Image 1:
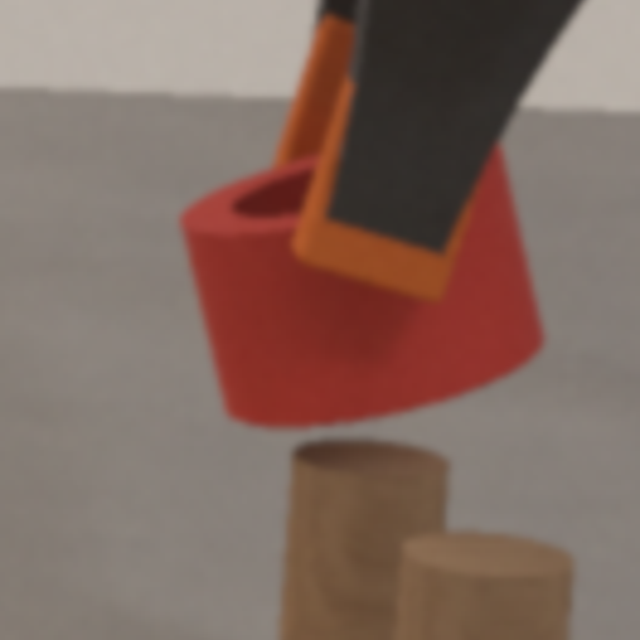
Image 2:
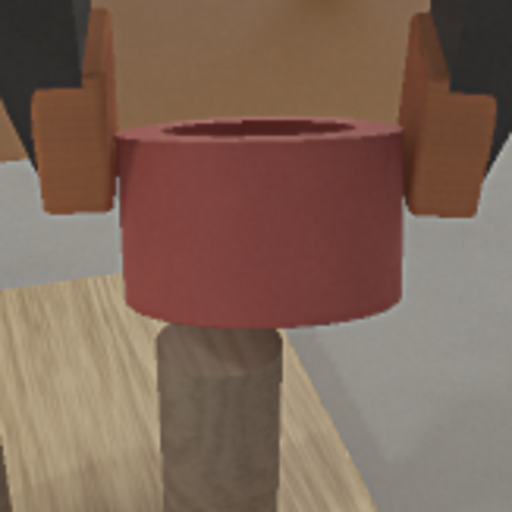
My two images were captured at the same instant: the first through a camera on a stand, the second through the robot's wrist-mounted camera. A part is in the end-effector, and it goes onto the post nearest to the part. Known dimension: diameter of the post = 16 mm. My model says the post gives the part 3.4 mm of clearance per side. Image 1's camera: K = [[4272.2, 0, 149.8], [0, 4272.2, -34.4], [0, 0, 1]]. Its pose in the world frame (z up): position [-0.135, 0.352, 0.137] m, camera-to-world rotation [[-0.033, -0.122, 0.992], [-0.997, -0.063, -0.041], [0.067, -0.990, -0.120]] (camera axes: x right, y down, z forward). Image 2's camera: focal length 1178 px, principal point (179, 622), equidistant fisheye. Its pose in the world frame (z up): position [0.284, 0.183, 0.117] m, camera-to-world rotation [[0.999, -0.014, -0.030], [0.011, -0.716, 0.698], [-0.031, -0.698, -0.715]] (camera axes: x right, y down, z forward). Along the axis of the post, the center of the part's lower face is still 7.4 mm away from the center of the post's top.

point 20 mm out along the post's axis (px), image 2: (217, 197)
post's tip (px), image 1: (371, 457)

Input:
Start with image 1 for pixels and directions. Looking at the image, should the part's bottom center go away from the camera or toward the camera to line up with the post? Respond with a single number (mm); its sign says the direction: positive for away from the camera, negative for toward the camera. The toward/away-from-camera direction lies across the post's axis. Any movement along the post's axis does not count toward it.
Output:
-5.5

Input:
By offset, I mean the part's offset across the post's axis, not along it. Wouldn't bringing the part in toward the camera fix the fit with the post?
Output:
Yes
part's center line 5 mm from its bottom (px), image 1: (374, 327)
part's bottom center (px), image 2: (263, 295)

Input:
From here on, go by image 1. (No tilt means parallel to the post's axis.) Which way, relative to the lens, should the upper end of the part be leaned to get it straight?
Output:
Away from the lens

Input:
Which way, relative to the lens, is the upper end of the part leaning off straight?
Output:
Toward the lens
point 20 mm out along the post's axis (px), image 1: (385, 262)
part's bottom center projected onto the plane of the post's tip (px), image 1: (379, 445)
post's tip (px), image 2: (219, 341)
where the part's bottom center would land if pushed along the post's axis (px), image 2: (262, 347)
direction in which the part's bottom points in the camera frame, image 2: [0.05, 0.88, 0.48]
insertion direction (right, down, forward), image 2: [0.03, 0.70, 0.72]
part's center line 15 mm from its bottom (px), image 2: (260, 172)
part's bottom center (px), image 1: (384, 374)

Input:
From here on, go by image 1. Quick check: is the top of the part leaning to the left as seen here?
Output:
Yes.

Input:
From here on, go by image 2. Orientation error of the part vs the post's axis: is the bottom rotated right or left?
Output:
right
